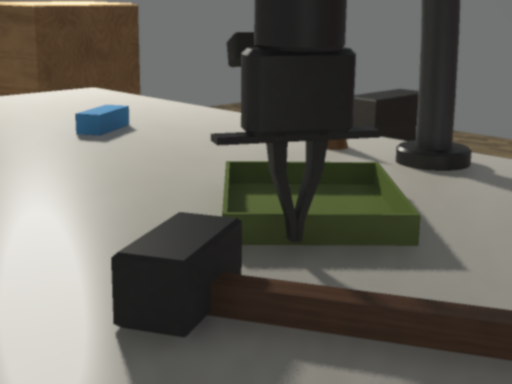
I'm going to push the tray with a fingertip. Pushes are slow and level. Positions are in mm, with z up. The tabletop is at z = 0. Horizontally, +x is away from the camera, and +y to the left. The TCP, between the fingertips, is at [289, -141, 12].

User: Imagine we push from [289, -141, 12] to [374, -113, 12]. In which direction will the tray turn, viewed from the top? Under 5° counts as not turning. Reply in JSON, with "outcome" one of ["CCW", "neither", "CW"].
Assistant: {"outcome": "CW"}
